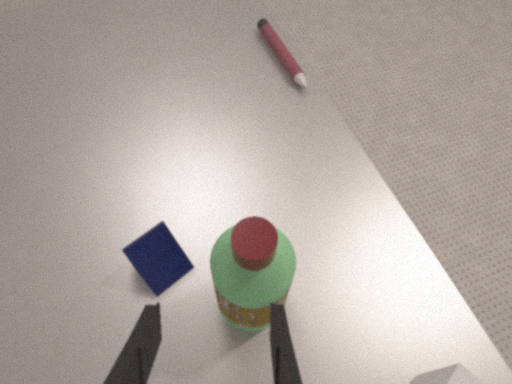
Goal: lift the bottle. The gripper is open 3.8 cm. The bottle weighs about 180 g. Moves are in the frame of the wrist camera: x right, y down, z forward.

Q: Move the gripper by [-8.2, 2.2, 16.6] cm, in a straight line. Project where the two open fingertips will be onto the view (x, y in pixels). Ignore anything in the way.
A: [107, 278] and [156, 278]

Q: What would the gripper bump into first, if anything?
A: Nothing
